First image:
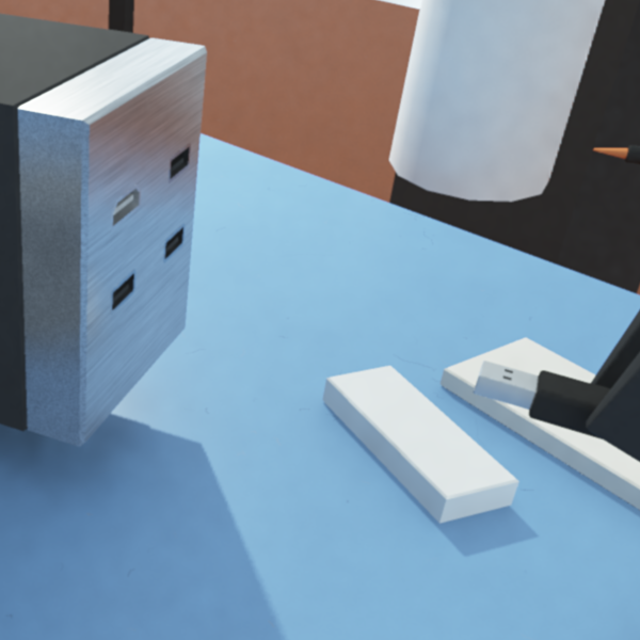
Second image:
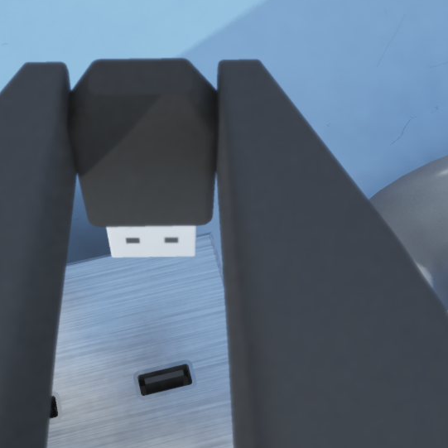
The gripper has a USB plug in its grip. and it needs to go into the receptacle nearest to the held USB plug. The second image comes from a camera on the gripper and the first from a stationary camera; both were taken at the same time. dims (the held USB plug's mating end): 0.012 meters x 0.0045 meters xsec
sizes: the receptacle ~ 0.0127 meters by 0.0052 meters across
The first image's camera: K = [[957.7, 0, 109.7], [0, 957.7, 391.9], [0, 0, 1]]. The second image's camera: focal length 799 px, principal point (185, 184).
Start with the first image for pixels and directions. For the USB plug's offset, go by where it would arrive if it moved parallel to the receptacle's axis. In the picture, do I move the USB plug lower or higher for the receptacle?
Move it lower in the picture.
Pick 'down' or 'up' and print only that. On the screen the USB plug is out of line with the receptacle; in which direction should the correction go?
down
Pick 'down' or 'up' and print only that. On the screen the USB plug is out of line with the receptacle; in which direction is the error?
up
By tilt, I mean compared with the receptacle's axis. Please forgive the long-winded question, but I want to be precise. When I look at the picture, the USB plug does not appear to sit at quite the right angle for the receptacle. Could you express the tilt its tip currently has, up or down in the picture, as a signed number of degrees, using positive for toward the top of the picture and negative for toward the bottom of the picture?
+2°
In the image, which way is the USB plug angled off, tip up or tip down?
Tip up
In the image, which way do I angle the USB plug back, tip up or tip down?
Tip down
